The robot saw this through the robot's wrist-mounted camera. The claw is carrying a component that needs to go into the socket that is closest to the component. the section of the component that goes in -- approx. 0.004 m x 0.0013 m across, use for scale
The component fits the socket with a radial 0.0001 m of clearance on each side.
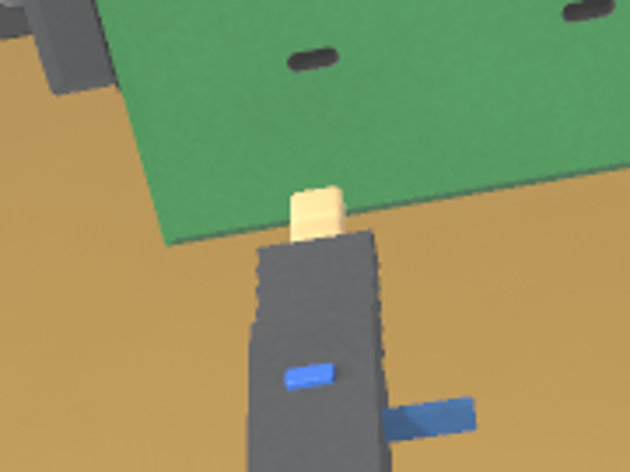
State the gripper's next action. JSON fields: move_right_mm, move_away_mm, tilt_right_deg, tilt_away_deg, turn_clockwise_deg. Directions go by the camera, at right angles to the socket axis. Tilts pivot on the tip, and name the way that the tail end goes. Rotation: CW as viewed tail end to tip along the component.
{"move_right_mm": -0.1, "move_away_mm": 0.0, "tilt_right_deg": 0, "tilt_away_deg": -4, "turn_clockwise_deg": 0}
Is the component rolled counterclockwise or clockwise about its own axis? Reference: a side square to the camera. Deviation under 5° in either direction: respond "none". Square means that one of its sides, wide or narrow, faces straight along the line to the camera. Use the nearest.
counterclockwise
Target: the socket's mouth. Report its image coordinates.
(313,60)
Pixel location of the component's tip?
(316,196)
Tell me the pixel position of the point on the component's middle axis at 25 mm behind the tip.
(321,423)
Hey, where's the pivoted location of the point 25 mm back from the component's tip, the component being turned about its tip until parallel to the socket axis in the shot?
(321,400)
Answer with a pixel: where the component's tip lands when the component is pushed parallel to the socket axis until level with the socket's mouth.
(313,59)
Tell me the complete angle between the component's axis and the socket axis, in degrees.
4.3°
